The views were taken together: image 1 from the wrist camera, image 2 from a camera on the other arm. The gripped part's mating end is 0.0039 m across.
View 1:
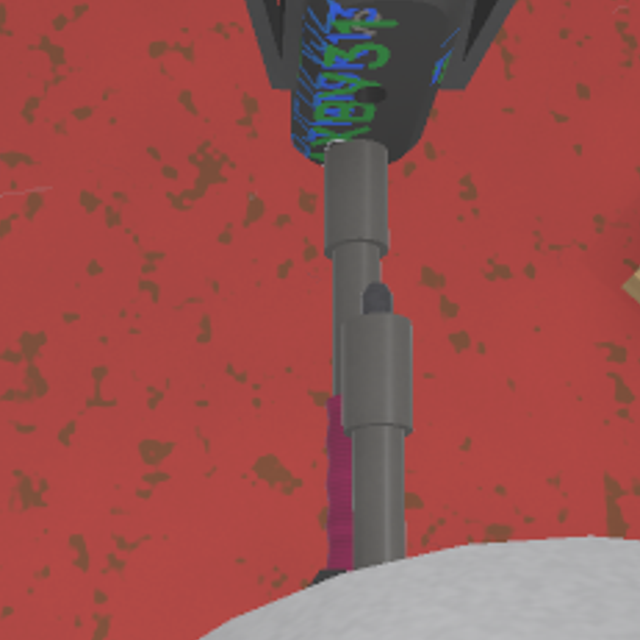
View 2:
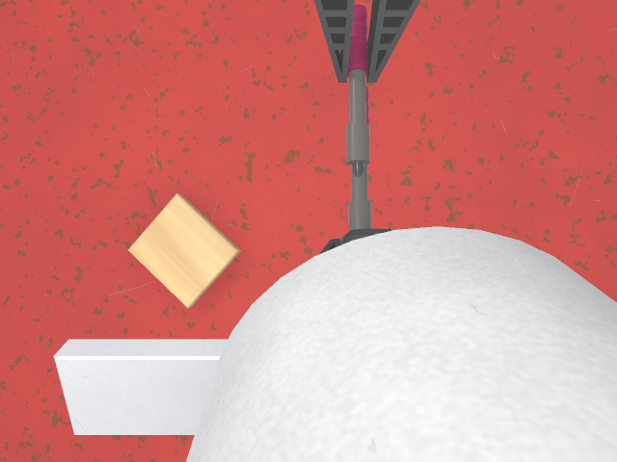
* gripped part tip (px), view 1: (376, 286)
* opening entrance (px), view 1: (370, 95)
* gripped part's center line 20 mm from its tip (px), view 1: (378, 449)
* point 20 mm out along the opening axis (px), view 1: (371, 257)
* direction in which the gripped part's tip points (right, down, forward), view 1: [0.02, -0.99, 0.15]
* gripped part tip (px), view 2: (358, 176)
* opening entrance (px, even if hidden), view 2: (365, 234)
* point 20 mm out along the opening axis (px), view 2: (364, 174)
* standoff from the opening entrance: 21.0 mm
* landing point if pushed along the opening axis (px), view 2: (359, 235)
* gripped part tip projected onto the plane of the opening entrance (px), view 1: (375, 122)

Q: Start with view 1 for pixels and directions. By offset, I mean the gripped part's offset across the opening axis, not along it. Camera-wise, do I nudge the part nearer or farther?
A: nearer

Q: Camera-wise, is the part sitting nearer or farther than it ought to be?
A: farther

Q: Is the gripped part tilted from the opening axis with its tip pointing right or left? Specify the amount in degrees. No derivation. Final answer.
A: 0°
